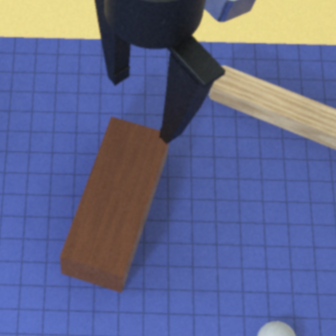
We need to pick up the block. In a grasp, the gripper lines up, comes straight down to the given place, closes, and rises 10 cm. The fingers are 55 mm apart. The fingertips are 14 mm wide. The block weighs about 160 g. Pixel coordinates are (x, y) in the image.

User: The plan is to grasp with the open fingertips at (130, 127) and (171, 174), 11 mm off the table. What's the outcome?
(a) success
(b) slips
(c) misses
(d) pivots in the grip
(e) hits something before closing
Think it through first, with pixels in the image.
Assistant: Way in: clear.
The fingers overlap it by 30 mm from their tips.
They meet a corner or a slope.
That's too steep for friction to hold.
Answer: b
